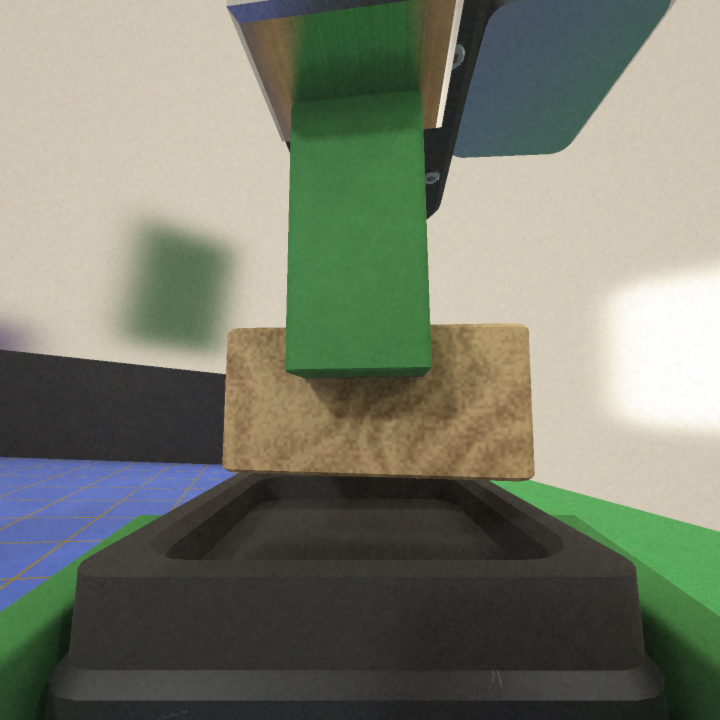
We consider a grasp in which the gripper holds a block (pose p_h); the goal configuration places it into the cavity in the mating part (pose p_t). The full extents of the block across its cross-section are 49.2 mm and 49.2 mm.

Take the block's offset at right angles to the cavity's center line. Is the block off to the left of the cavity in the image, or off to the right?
It's off to the right.
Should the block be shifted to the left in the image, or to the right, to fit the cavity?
It should be shifted to the left.
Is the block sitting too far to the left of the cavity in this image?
No
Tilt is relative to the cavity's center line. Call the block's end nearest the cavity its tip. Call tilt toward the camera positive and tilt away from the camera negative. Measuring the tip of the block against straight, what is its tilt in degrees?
-2.5°
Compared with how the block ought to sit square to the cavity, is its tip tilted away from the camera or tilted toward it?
Away from the camera
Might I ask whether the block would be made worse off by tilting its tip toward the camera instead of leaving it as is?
No
